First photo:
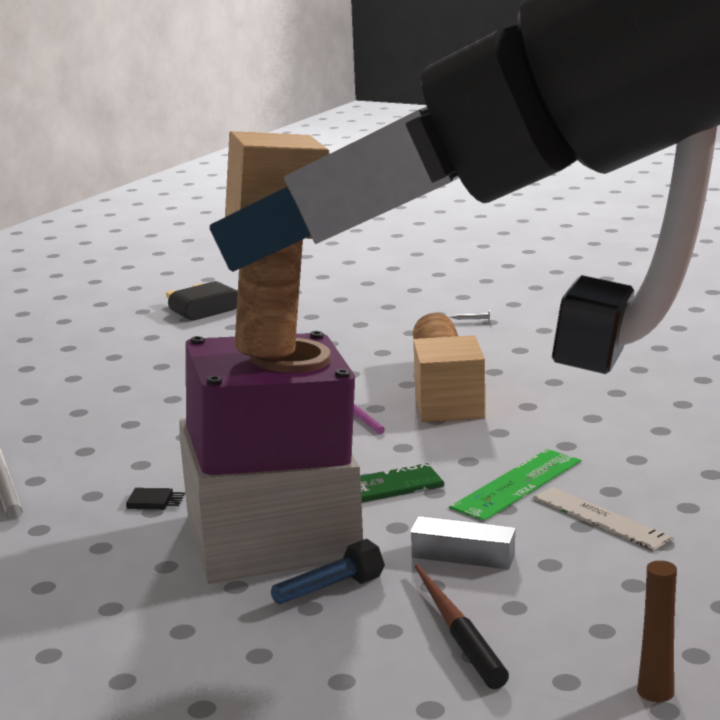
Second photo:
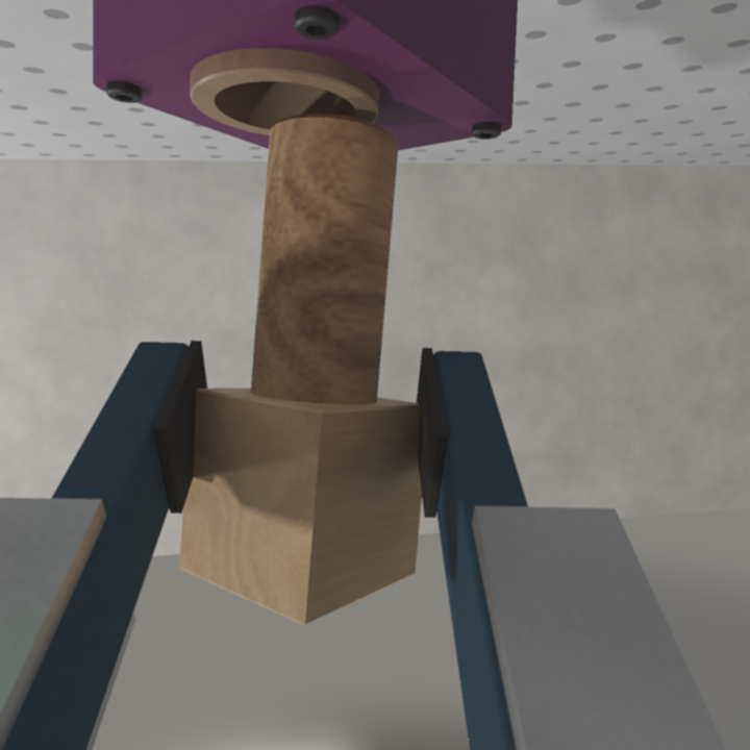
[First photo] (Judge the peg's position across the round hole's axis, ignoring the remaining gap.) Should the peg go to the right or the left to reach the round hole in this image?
The right

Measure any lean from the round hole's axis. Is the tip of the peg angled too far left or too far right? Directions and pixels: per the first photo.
Too far left

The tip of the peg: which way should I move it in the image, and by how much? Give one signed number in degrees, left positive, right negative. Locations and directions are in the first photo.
-3°

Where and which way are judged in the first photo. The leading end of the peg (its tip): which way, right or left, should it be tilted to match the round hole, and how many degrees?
Right, 3°

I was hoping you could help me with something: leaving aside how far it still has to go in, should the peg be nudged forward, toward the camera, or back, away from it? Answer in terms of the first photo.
back

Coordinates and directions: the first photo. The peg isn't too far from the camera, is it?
No, it isn't.

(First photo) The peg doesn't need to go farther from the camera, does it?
Yes, it does.

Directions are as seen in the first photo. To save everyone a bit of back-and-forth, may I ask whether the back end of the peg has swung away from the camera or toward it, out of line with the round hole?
Away

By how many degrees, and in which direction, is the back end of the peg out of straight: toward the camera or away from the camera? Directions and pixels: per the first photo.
2°, away from the camera
